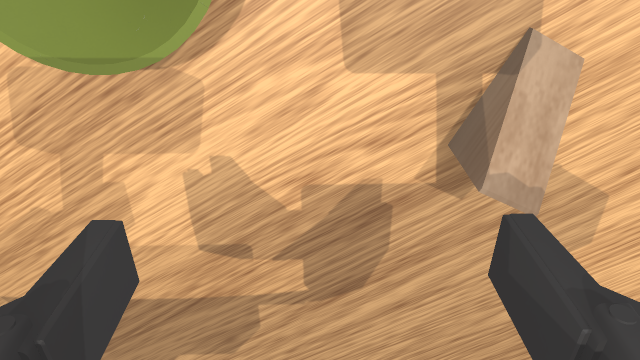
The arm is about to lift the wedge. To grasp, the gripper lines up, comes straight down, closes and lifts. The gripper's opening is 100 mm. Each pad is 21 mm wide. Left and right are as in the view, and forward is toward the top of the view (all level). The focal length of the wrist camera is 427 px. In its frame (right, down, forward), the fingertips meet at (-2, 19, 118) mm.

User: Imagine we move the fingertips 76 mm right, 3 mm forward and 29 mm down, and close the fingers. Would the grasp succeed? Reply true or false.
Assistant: false
